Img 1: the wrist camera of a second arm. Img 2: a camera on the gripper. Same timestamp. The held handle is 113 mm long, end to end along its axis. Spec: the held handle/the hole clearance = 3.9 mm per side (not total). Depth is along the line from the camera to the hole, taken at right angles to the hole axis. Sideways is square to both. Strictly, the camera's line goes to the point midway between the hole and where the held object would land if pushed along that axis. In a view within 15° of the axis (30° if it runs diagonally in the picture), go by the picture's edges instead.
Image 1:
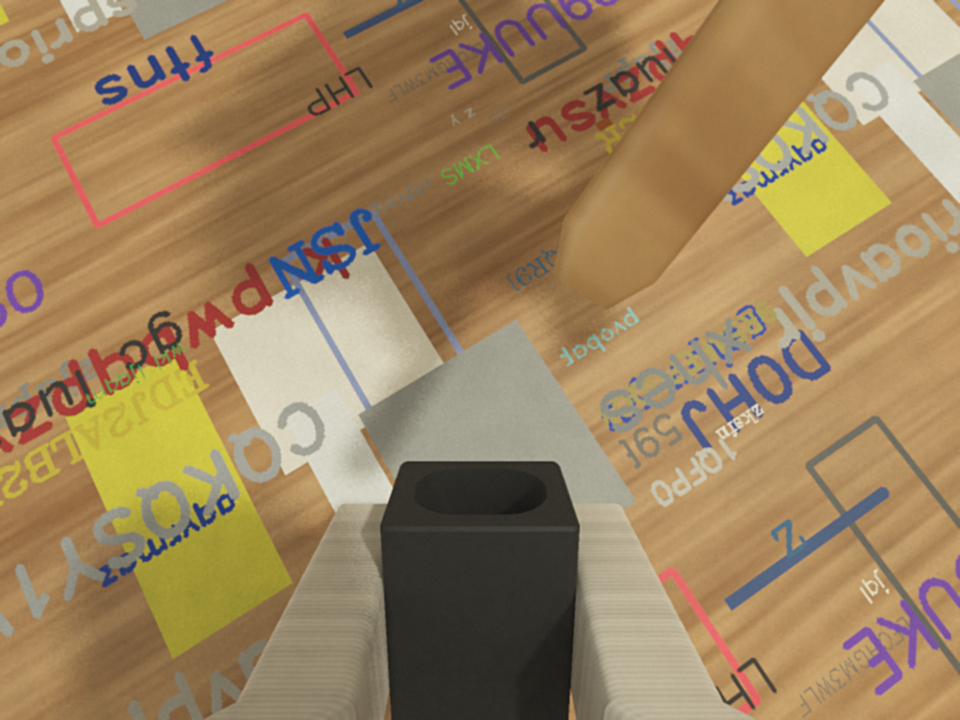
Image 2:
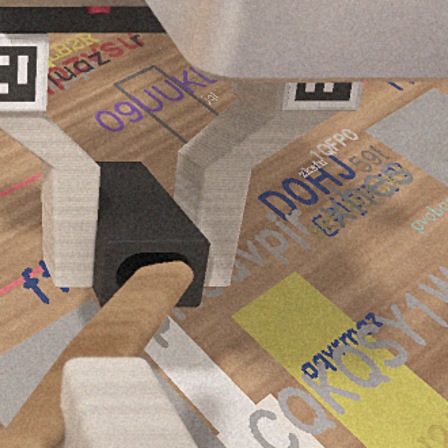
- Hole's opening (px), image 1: [479, 489]
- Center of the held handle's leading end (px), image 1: [580, 292]
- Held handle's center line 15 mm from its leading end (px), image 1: [706, 127]
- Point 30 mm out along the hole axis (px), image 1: [479, 259]
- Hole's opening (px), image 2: [154, 275]
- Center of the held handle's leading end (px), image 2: [169, 269]
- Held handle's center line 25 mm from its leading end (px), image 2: [126, 321]
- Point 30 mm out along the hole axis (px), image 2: [205, 356]
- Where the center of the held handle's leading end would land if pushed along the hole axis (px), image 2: [125, 204]
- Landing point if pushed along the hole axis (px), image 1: [565, 581]
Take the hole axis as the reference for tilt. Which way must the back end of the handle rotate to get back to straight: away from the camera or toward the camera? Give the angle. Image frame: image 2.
Away from the camera, 26°
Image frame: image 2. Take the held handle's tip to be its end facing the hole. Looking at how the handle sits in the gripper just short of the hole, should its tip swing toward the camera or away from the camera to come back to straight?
Its tip should swing 26° toward the camera.
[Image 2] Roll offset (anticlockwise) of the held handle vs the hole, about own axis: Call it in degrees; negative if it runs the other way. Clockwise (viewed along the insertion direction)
22
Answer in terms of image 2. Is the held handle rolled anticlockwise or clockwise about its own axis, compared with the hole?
Anticlockwise
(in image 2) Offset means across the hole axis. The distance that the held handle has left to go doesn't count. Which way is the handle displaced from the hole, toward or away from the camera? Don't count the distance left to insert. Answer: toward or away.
toward
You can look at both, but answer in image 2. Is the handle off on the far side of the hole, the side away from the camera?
No
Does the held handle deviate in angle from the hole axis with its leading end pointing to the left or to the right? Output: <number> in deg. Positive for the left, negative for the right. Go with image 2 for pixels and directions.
-23
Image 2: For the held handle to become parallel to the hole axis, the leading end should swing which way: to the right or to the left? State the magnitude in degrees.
Left, 23°
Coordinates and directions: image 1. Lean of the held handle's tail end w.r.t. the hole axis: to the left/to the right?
Right
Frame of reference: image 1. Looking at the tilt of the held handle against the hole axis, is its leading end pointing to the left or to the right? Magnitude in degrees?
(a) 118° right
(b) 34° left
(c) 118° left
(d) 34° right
b
